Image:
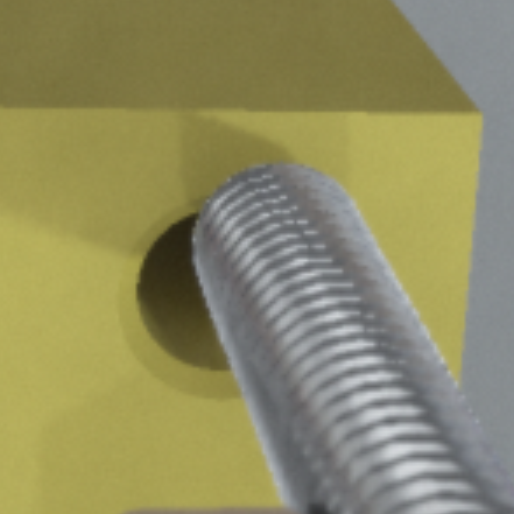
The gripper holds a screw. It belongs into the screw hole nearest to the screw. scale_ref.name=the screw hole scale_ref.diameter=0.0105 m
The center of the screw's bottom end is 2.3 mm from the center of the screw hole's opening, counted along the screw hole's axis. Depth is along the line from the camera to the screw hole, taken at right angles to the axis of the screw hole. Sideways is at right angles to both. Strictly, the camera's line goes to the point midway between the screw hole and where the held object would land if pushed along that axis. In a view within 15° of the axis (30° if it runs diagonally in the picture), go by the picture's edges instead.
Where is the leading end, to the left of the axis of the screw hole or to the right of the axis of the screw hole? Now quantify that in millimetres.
Right, 3.9 mm
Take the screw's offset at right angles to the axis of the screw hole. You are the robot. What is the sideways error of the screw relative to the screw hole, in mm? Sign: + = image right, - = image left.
+3.9 mm
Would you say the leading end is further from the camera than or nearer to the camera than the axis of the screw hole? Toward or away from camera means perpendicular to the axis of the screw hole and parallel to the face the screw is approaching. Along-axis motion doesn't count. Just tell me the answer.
Nearer
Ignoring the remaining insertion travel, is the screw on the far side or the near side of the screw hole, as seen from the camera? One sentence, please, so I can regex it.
It is on the near side.
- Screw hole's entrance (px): [227, 297]
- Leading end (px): [274, 238]
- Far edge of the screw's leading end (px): [304, 308]
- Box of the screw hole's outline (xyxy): [139, 215, 315, 379]
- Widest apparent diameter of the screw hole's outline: 178 px
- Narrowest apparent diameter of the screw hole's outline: 163 px
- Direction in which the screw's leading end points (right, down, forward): [-0.05, -0.24, 0.97]
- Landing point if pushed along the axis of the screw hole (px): [267, 223]
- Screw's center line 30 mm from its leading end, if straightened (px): [391, 488]
